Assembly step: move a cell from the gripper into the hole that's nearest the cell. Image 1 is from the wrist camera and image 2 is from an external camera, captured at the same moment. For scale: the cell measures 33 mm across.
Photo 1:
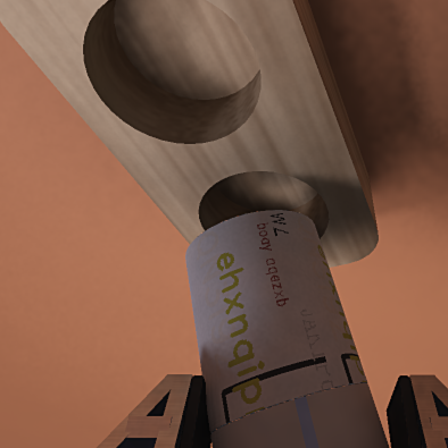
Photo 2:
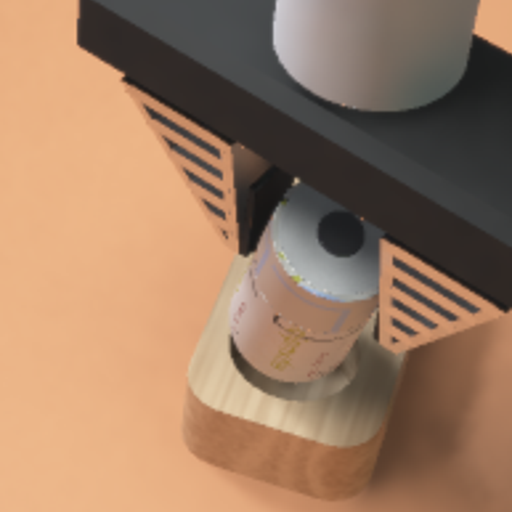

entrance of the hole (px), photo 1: [264, 219]
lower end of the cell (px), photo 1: [252, 244]
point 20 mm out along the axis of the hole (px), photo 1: [258, 283]
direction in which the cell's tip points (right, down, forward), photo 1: [-0.27, -0.80, 0.53]
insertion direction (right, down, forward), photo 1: [0.00, -0.68, 0.74]
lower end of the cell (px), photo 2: [291, 321]
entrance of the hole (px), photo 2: [294, 348]
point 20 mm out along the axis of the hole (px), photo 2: [303, 297]
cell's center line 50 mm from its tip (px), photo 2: [330, 251]
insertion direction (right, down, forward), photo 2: [-0.06, 0.77, 0.64]
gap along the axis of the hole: 8.7 mm
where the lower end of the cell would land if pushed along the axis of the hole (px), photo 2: [287, 343]
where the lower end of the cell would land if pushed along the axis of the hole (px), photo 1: [255, 218]

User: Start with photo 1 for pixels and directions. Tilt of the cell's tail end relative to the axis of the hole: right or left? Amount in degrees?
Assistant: right, 18 degrees

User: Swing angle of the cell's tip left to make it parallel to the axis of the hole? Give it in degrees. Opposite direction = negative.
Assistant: -18

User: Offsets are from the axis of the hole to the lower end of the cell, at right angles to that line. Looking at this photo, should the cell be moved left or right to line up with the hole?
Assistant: It should be moved right.

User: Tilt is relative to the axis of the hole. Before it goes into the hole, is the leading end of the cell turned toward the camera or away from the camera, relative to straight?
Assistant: toward

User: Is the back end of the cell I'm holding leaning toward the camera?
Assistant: No.

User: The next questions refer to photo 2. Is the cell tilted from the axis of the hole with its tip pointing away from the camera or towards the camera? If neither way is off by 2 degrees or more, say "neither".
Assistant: away
